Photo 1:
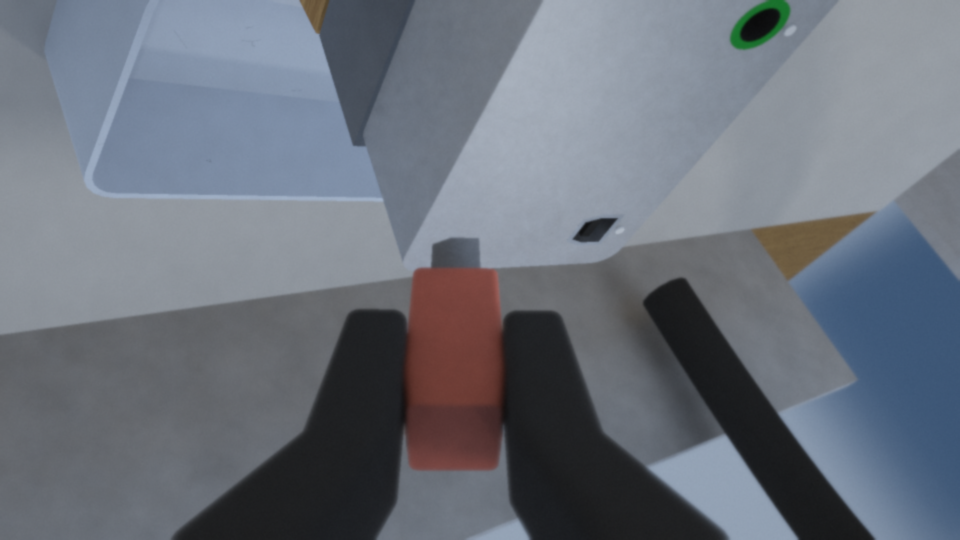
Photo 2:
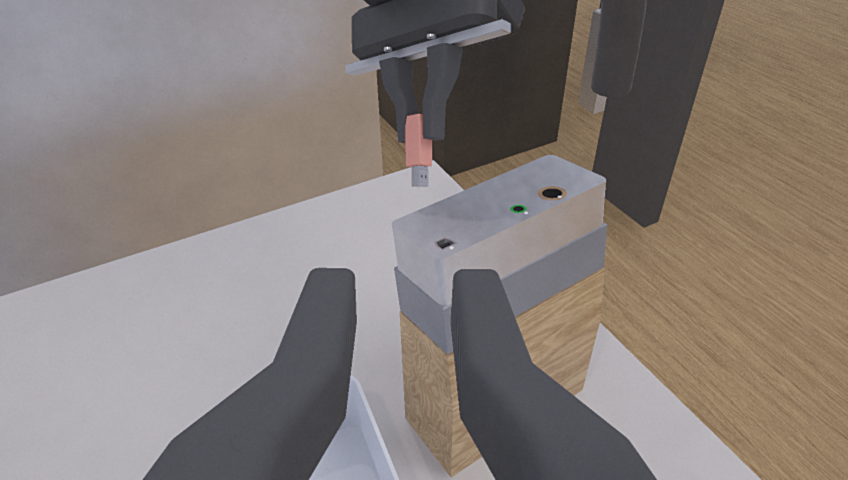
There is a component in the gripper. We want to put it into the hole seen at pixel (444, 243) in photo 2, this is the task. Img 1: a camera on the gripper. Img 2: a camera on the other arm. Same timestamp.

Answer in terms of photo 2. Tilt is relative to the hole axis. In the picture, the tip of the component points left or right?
left

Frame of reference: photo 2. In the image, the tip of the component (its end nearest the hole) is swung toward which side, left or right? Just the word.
left

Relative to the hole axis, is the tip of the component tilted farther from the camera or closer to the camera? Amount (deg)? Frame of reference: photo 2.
Closer, 34°

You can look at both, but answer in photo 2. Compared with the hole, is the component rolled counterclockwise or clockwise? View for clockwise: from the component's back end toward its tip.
Counterclockwise

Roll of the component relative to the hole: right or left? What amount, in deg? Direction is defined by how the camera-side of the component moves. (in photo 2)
Right, 17°

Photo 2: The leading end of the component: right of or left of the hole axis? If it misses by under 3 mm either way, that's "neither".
Left

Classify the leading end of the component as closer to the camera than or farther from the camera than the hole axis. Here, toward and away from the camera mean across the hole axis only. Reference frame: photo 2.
Farther

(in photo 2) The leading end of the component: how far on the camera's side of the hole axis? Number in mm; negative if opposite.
-41.7
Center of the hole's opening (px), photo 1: (593, 230)
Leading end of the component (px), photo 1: (455, 259)
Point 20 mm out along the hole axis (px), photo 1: (632, 314)
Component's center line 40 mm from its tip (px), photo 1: (454, 428)
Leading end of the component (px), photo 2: (419, 186)
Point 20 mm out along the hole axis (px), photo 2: (441, 211)
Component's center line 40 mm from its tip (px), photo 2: (418, 119)
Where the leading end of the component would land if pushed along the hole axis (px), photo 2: (421, 206)
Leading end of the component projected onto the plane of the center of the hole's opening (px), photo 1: (431, 191)

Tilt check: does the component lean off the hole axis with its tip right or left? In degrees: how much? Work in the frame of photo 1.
Right, 6°

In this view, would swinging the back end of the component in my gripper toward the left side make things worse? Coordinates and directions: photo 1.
Yes
